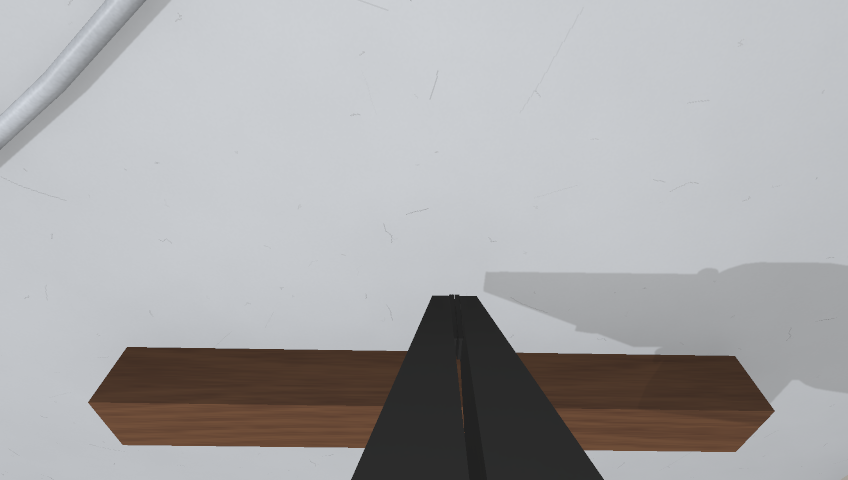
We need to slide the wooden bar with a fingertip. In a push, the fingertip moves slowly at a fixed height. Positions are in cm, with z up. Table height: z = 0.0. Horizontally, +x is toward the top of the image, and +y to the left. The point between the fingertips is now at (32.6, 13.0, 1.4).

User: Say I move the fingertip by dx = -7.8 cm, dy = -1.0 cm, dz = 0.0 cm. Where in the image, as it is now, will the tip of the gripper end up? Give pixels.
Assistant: (470, 437)

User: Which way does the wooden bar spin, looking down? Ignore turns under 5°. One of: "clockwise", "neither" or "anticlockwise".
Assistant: clockwise
